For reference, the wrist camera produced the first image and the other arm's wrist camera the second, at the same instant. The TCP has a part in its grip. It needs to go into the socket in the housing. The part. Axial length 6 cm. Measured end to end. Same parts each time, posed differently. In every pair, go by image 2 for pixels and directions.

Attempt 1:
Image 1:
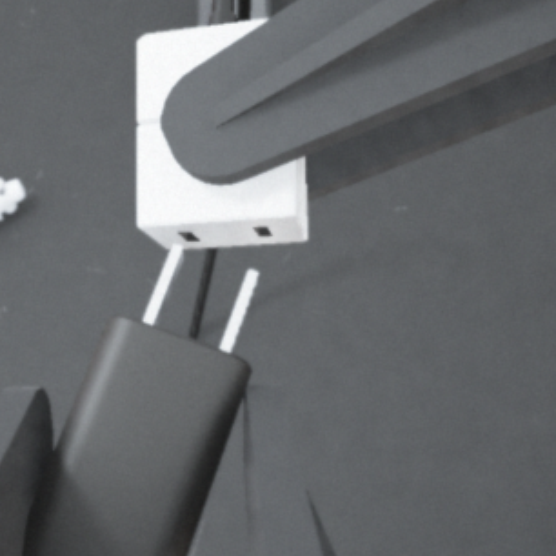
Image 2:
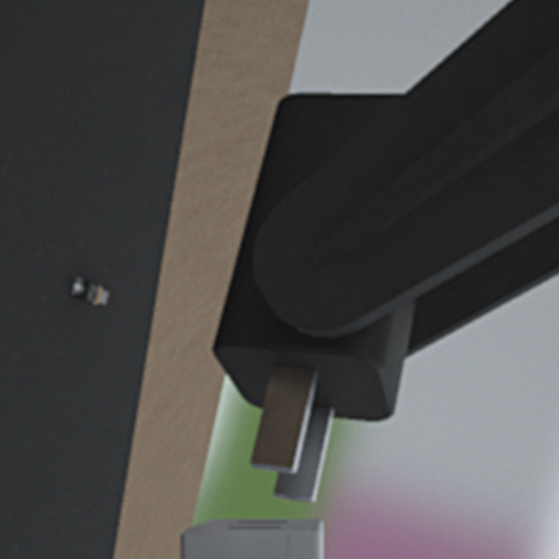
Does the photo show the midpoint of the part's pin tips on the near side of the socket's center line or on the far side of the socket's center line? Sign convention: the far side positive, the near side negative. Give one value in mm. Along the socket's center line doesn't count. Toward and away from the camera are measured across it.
+1
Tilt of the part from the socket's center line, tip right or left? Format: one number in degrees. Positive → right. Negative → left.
-13
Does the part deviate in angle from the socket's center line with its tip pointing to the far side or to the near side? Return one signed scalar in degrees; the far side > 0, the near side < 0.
-18
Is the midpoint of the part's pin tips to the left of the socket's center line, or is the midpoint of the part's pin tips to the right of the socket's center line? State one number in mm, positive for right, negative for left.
+3
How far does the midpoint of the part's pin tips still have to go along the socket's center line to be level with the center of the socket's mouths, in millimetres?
5 mm

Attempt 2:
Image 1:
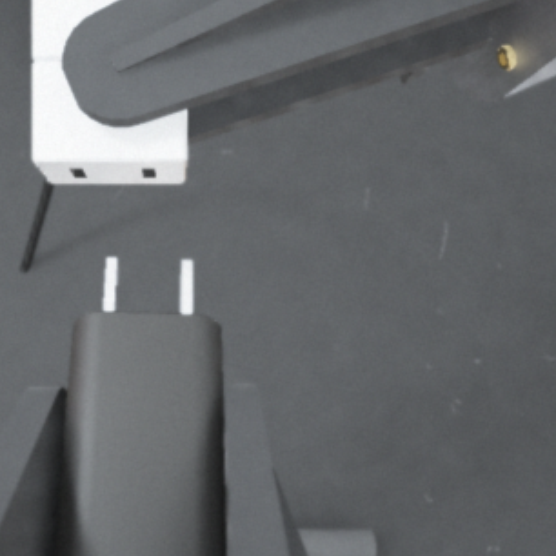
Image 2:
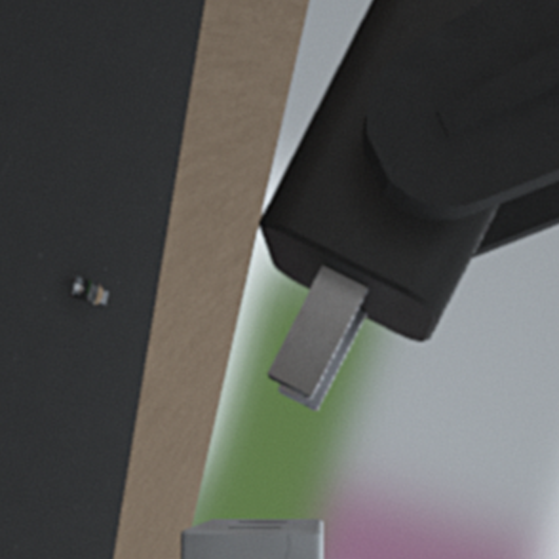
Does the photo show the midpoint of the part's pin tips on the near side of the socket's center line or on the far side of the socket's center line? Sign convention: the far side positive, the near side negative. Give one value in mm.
-7
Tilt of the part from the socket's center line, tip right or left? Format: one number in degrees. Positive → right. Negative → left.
-27
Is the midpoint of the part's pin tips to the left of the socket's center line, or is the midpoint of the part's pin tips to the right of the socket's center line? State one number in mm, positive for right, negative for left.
+5
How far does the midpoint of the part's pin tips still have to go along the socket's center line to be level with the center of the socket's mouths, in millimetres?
18 mm
